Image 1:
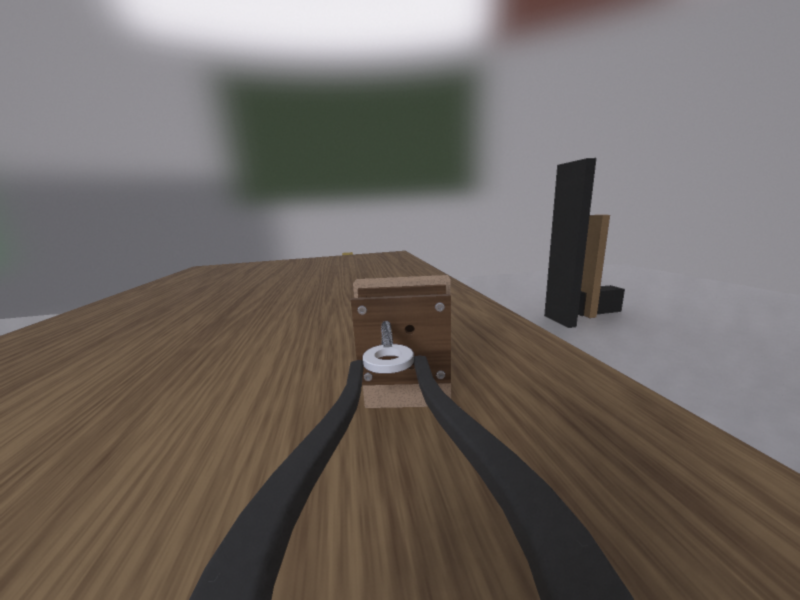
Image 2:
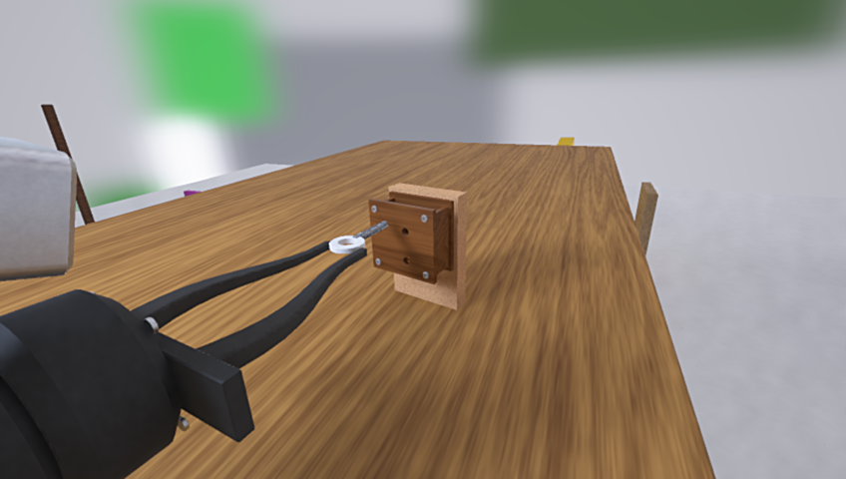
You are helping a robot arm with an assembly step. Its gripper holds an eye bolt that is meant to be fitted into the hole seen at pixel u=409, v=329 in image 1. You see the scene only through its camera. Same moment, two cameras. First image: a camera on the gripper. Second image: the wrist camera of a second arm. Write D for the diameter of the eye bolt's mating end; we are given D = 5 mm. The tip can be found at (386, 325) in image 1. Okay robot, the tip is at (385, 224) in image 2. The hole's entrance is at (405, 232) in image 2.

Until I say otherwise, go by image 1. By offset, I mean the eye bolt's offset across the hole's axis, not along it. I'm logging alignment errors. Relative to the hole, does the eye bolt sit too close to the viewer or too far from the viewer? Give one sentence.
It sits too close to the viewer.
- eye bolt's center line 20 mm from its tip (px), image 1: (387, 340)
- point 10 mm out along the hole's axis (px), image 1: (409, 337)
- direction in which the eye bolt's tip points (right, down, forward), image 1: [-0.05, -0.28, 0.96]
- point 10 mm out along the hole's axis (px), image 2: (395, 237)
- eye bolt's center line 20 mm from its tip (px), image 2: (366, 234)
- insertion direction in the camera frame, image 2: [0.56, -0.32, 0.77]
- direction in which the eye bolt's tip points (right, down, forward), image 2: [0.48, -0.33, 0.82]
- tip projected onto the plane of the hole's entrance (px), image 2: (390, 221)
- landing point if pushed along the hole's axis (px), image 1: (386, 321)
